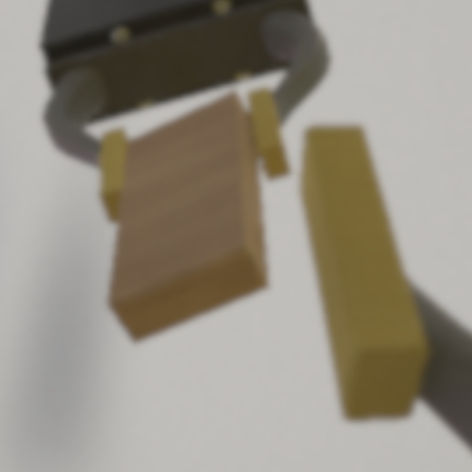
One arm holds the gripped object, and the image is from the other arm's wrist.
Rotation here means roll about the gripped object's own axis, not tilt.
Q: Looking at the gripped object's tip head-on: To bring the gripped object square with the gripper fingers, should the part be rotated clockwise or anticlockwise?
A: Clockwise
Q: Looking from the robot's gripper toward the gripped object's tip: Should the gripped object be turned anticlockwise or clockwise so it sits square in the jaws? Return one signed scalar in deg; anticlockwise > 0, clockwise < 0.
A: 12
